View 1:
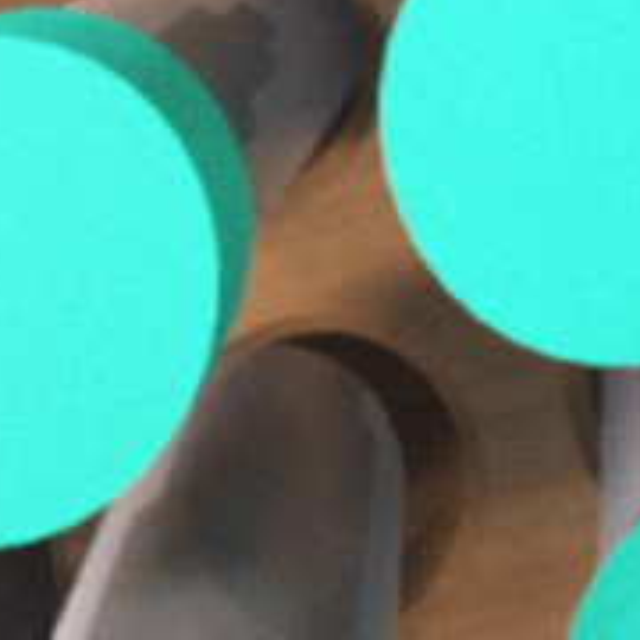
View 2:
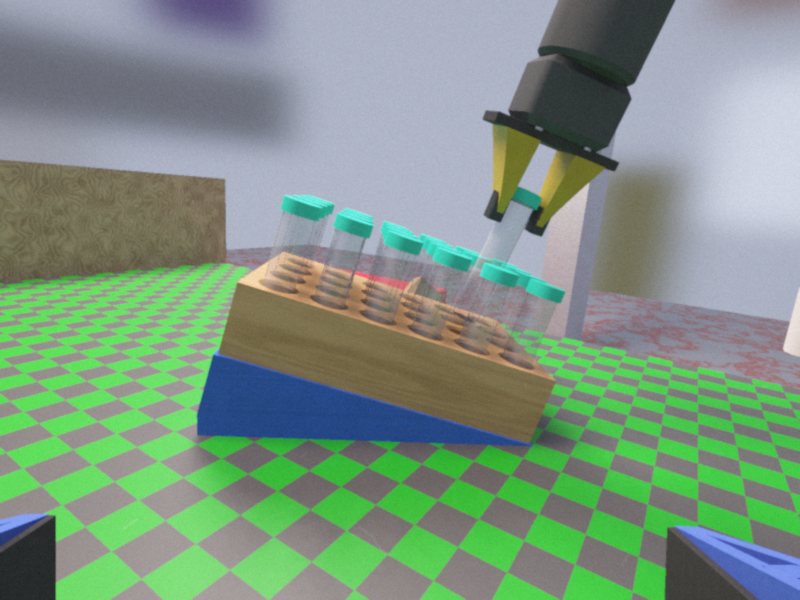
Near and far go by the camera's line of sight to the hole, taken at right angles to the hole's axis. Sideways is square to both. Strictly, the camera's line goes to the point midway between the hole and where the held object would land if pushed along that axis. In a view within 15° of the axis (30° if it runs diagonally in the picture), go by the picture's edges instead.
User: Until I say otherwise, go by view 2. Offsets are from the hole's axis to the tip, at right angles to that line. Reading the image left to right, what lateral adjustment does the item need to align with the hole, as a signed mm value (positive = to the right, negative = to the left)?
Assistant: +2.2 mm
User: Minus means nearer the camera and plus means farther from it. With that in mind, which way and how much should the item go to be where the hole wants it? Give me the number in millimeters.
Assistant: -4.1 mm
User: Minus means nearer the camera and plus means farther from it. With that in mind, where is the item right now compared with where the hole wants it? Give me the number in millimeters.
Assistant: +4.1 mm
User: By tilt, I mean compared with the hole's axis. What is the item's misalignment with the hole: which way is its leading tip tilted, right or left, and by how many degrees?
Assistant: Left, 5.2 degrees
